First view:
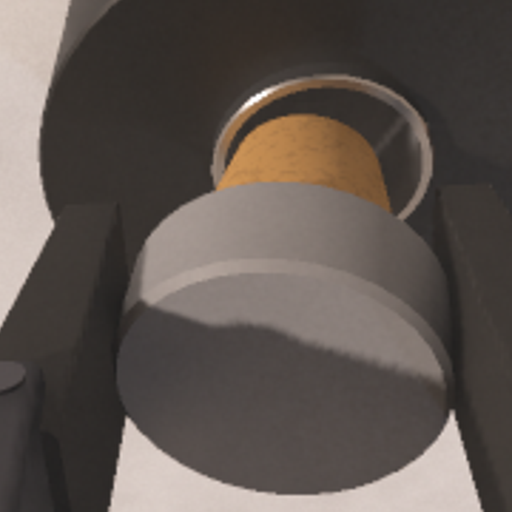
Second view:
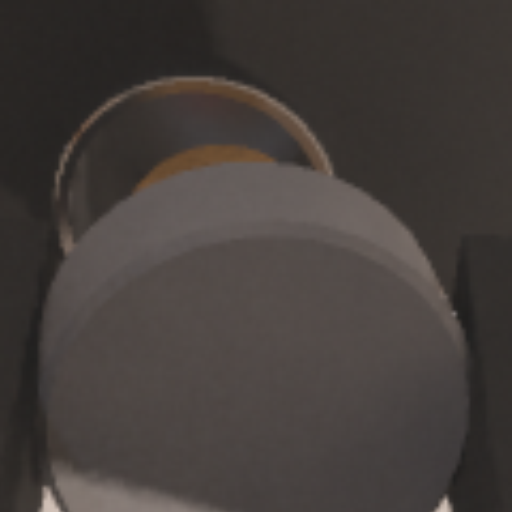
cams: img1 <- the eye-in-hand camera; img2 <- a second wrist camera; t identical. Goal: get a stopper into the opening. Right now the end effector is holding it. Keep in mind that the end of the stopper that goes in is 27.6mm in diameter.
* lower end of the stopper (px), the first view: [306, 176]
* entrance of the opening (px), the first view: [323, 171]
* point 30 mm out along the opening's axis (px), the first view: [339, 322]
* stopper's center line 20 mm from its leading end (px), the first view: [294, 272]
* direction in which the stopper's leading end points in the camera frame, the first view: [0.11, -0.63, 0.76]
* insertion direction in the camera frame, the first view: [-0.02, -0.64, 0.76]
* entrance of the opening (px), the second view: [195, 213]
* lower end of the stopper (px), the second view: [217, 233]
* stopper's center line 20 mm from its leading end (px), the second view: [235, 318]
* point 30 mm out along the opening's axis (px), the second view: [179, 340]
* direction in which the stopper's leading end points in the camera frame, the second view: [-0.09, -0.40, 0.91]
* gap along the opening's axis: 3 mm
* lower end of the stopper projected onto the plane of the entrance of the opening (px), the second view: [218, 224]
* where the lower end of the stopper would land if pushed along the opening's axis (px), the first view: [305, 166]
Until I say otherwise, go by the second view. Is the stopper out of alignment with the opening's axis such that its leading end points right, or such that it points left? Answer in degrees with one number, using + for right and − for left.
-7
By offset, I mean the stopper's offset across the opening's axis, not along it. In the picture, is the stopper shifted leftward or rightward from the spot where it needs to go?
It's shifted rightward.
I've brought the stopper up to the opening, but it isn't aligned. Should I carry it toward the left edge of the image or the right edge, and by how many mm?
The left edge, 3 mm
